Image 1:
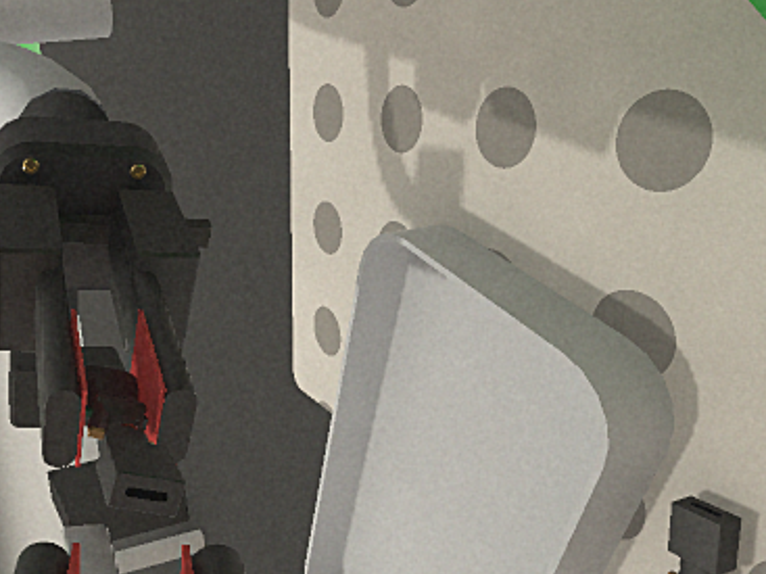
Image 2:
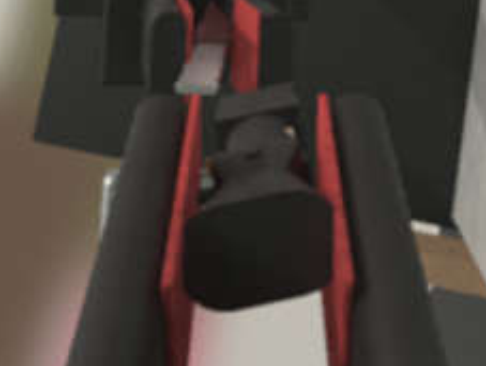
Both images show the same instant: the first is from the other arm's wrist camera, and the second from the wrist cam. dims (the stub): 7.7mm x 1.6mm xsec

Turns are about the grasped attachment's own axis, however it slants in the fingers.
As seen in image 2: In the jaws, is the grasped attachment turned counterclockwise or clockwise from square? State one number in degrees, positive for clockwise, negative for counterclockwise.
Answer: -12
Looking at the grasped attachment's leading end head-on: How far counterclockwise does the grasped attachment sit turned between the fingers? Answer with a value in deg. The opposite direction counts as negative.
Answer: -12
